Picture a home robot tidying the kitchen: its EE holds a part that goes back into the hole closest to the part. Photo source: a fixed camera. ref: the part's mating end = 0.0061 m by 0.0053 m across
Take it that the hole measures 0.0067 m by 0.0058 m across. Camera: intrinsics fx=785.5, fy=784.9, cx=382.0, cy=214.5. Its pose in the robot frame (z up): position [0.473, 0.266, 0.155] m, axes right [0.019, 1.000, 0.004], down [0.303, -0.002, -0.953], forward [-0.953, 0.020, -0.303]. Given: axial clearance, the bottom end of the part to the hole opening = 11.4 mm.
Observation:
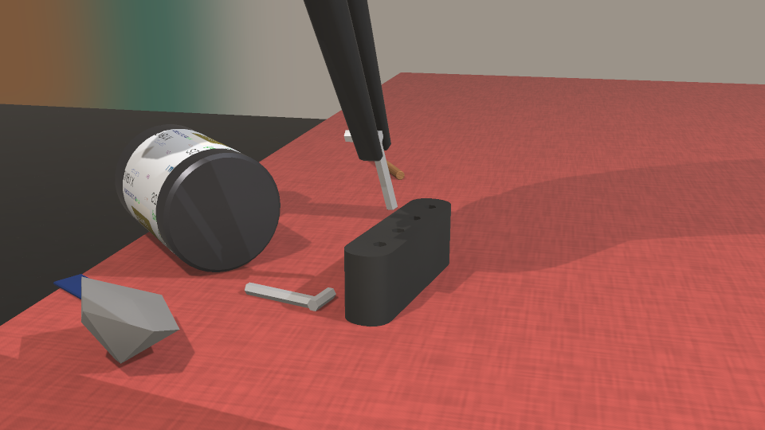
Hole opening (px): [398, 230]
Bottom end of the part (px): [391, 207]
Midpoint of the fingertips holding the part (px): [375, 153]
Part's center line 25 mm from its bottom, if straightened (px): [392, 155]
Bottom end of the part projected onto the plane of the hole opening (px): [391, 229]
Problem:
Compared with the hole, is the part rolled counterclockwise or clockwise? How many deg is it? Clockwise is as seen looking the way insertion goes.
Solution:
Hard to tell from this view: somewhere between 13 deg clockwise and 23 deg counterclockwise. A closer look or another angle would help.
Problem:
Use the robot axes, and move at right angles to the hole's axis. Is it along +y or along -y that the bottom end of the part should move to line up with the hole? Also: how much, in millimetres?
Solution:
+y, 3.0 mm
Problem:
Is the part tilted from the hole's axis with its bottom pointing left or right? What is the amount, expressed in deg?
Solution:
Right, 12 deg
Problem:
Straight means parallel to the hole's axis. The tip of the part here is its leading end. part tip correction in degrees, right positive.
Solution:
-12
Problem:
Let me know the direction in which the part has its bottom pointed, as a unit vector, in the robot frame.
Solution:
[-0.29, 0.22, -0.93]
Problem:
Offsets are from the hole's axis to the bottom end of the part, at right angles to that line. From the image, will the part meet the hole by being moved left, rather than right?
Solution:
No
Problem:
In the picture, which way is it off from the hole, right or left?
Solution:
left
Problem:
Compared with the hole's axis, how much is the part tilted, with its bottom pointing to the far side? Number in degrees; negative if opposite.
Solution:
18
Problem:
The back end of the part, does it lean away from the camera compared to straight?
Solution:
No
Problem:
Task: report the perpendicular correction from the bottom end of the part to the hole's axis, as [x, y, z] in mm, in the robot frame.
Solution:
[1.3, 3.0, 0.0]
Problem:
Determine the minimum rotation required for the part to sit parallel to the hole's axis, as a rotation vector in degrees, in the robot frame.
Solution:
[-13, -17, 0]
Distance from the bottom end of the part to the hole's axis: 3.2 mm
